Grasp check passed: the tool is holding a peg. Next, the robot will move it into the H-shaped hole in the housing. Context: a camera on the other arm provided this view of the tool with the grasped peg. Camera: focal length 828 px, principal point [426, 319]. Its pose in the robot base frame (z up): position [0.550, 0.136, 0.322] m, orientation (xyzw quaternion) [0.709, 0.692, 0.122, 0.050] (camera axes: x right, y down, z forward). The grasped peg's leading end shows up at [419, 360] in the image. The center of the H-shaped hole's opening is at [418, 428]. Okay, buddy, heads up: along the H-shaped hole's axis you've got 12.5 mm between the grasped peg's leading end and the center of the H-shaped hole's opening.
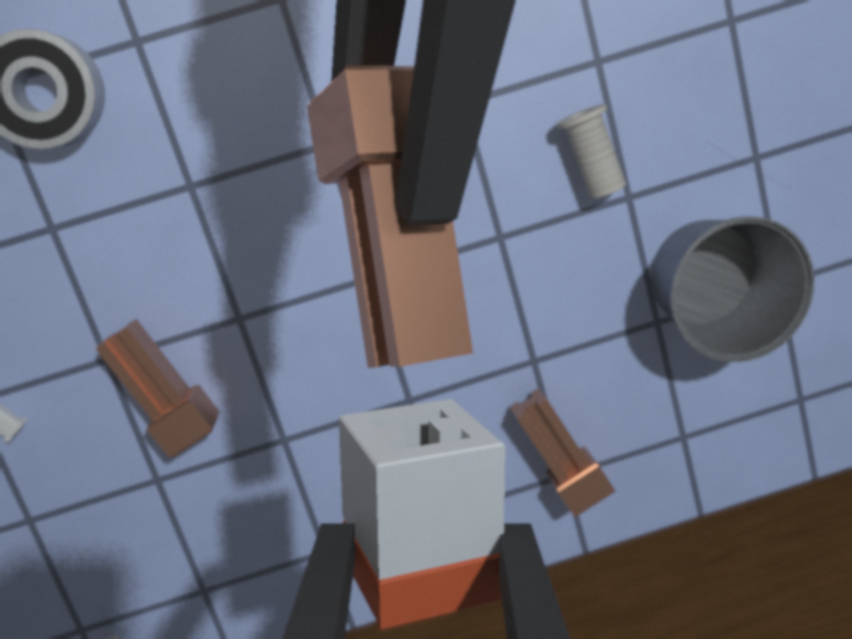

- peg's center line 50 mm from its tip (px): [376, 84]
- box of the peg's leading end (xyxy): [369, 353, 471, 367]
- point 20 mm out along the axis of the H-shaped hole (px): [416, 322]
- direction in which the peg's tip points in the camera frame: [0.15, 0.99, 0.00]
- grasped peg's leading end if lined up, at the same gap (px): [417, 363]
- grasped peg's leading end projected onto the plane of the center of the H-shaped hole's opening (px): [420, 425]

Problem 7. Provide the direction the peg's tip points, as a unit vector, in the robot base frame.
[0.96, 0.12, 0.25]

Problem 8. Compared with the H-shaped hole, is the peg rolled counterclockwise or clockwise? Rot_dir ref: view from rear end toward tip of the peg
counterclockwise

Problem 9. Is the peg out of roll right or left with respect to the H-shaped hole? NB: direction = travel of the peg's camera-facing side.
right

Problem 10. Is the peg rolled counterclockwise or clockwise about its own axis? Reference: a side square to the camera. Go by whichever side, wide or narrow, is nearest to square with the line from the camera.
counterclockwise

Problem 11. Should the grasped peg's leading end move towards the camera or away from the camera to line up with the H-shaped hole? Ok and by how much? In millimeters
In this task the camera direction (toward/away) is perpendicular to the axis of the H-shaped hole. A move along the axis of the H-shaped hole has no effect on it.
towards, 1.3 mm

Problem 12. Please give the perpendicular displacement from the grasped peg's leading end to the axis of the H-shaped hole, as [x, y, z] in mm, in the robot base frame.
[0.0, -0.5, 1.3]

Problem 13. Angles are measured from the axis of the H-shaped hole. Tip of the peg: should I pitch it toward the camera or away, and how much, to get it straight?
Away, 16°

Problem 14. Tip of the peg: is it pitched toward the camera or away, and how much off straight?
Toward, 16°
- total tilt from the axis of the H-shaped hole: 18 degrees
